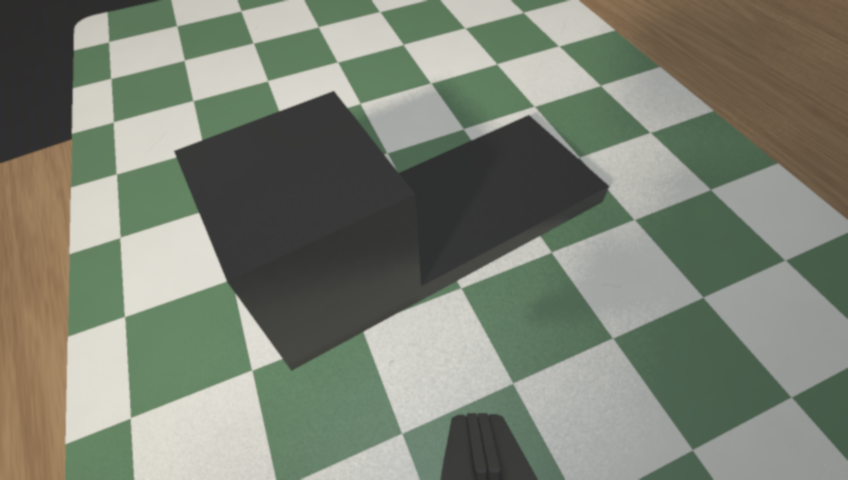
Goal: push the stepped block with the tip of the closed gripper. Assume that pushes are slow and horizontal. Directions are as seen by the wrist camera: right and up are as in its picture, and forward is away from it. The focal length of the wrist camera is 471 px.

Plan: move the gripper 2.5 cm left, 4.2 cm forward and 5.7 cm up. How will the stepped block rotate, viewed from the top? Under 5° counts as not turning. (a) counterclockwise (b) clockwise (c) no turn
a

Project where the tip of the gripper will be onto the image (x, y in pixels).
(388, 205)

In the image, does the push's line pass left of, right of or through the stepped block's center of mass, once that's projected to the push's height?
Right of it
